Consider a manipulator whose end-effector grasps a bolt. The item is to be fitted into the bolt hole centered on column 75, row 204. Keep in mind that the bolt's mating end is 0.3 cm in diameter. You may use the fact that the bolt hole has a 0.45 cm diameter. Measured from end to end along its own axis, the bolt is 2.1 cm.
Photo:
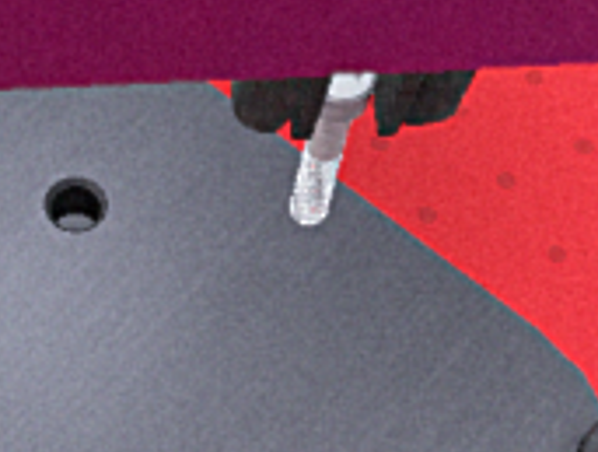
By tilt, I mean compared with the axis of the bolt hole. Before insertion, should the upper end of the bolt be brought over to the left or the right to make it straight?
right

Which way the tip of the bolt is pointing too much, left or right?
It points too much to the right.

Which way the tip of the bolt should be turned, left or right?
It should be turned to the left.

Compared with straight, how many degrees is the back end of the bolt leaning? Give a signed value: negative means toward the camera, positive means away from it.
-3°

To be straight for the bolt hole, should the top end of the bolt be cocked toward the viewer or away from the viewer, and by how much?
Away from the viewer, 3°

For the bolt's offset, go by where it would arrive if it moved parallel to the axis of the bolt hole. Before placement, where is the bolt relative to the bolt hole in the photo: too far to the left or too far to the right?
It's too far to the right.

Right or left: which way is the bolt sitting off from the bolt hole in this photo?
right
